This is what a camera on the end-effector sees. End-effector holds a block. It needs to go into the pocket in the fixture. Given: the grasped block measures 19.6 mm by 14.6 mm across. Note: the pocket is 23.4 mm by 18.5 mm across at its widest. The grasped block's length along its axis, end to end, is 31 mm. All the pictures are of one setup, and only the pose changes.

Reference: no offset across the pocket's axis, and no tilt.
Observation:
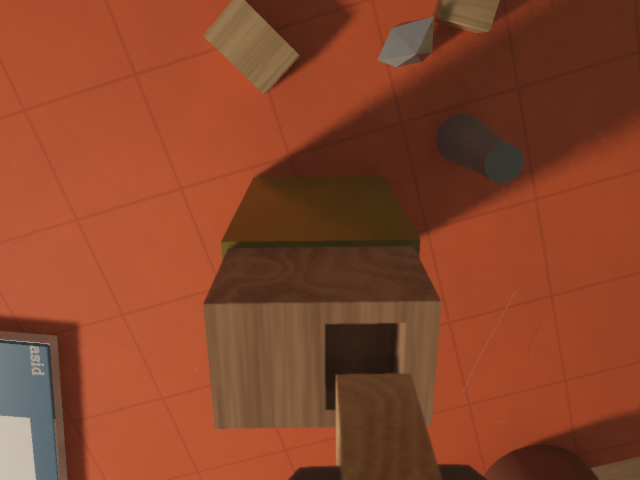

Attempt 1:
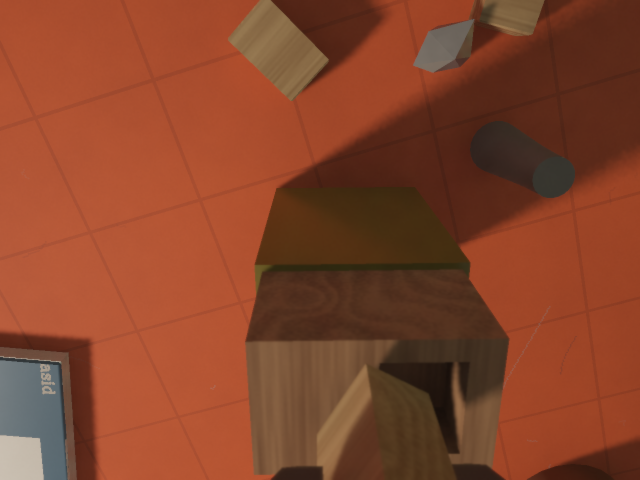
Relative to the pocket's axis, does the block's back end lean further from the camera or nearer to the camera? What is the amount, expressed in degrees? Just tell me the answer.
0°
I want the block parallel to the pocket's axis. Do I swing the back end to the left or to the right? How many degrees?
0°
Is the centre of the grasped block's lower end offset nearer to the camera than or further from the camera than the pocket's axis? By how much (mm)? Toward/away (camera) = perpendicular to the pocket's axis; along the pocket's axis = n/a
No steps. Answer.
Nearer, 5 mm
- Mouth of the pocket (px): [421, 410]
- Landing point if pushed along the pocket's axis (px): [370, 402]
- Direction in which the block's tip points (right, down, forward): [-0.01, -0.34, 0.94]

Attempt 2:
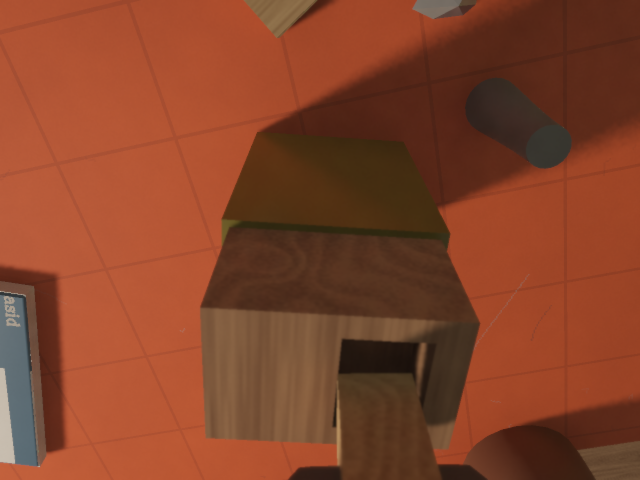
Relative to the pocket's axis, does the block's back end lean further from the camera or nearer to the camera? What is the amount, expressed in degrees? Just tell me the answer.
Nearer, 7°
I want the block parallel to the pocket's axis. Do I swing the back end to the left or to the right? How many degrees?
Left, 1°
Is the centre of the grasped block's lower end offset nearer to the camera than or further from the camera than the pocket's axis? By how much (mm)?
Further, 4 mm
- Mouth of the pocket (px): [381, 387]
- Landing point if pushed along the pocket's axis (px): [372, 405]
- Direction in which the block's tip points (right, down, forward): [0.00, -0.34, 0.94]

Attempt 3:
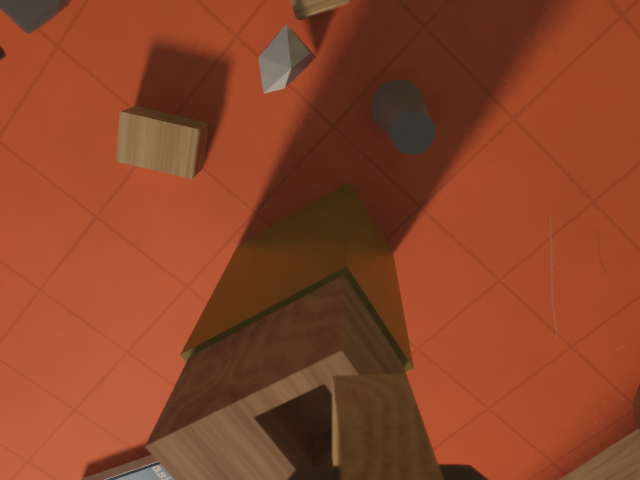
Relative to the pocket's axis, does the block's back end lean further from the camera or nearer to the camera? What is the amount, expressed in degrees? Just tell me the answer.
Nearer, 3°
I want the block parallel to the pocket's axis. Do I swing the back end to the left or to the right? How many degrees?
Left, 6°
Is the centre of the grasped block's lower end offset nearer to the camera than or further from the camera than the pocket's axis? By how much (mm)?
Nearer, 12 mm
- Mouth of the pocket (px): [316, 437]
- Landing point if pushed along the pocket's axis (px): [367, 397]
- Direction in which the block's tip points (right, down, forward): [-0.05, -0.32, 0.94]

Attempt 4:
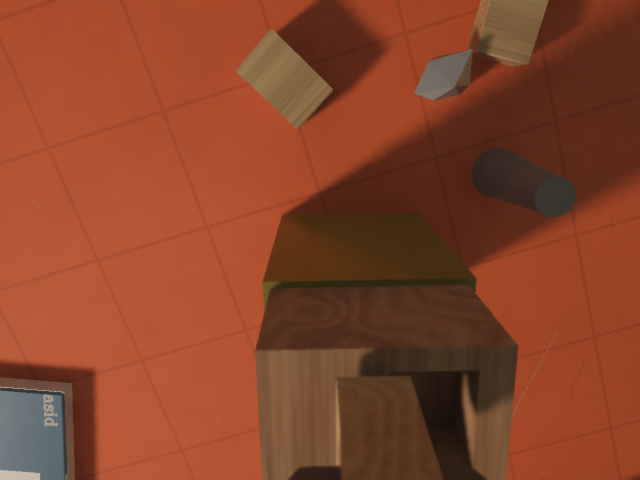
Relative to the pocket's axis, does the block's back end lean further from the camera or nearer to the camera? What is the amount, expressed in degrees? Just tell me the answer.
Further, 1°
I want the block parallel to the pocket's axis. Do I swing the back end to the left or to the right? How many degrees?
0°
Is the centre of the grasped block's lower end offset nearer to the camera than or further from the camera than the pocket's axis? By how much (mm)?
Nearer, 6 mm
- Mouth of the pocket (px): [432, 421]
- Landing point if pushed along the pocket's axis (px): [371, 411]
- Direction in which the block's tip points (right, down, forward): [-0.01, -0.29, 0.96]

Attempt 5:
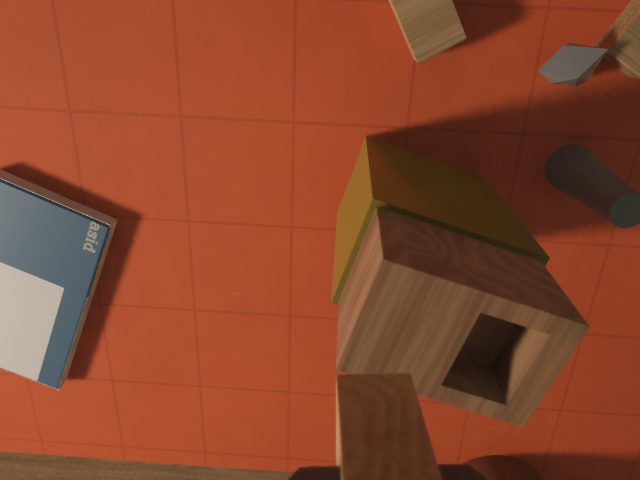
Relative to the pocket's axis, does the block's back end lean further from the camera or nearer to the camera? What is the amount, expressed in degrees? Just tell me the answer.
Nearer, 3°
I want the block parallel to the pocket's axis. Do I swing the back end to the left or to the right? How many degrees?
Left, 5°
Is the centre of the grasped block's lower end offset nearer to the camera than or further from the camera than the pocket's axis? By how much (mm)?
Nearer, 14 mm
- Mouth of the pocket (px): [494, 360]
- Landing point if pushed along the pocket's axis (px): [368, 339]
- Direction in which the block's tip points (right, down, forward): [-0.01, -0.34, 0.94]

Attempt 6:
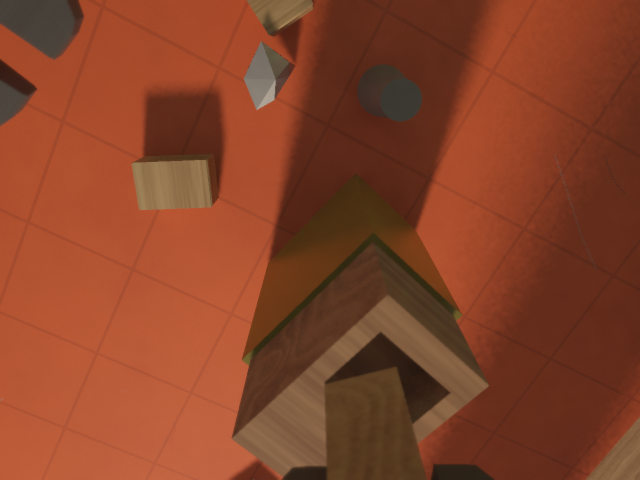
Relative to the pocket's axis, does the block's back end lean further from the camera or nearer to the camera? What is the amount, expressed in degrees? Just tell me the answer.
Further, 1°
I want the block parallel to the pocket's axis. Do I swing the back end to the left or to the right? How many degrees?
Left, 1°
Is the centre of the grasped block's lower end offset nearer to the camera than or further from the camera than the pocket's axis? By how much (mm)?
Nearer, 5 mm
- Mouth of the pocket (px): [387, 387]
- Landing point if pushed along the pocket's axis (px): [366, 372]
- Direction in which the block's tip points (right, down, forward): [-0.01, -0.34, 0.94]

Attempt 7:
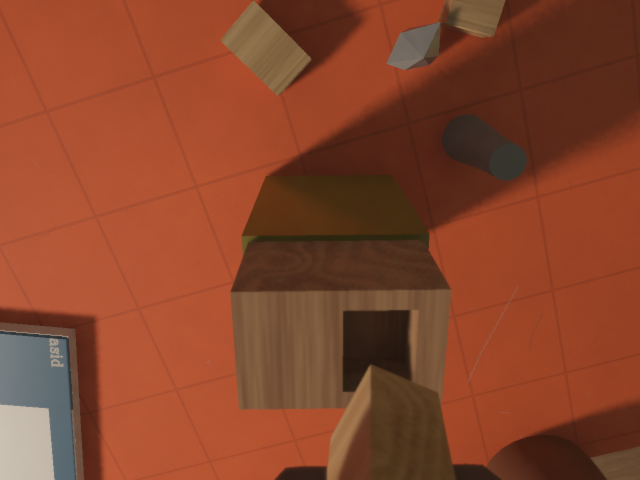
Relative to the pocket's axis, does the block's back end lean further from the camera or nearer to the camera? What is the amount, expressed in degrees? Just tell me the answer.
Nearer, 1°
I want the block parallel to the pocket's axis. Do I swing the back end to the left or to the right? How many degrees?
Right, 6°
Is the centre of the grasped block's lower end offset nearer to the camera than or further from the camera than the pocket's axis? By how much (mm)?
Nearer, 2 mm
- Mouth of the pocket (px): [379, 352]
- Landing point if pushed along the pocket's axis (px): [370, 347]
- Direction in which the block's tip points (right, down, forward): [0.09, -0.34, 0.94]
